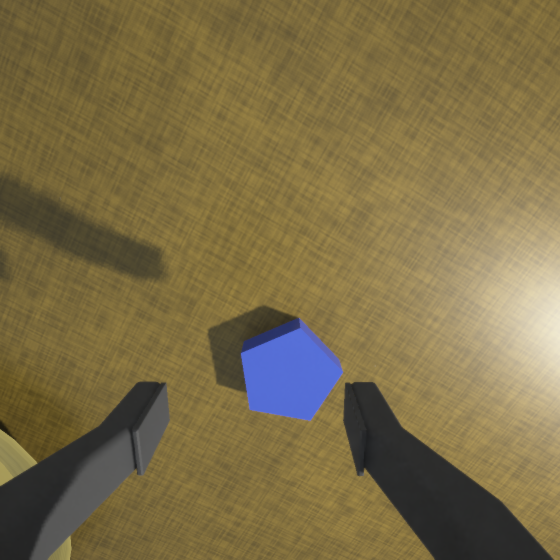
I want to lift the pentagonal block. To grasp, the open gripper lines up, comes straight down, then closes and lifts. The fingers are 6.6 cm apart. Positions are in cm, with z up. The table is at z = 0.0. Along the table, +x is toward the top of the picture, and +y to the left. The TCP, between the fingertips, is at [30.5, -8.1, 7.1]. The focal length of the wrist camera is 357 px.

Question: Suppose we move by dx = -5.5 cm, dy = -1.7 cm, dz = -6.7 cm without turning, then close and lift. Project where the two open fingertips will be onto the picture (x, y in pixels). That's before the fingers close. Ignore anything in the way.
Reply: [238, 417] and [349, 417]

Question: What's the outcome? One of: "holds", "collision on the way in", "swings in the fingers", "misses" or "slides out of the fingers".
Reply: slides out of the fingers

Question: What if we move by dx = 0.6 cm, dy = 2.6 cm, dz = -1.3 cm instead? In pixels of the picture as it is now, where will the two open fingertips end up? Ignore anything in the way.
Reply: [113, 370] and [275, 370]

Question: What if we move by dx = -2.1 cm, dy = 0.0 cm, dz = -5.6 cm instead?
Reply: [203, 375] and [324, 375]

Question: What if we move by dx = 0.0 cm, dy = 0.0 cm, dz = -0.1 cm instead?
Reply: [169, 399] and [343, 400]

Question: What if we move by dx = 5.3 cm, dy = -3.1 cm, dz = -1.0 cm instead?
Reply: [248, 259] and [429, 259]
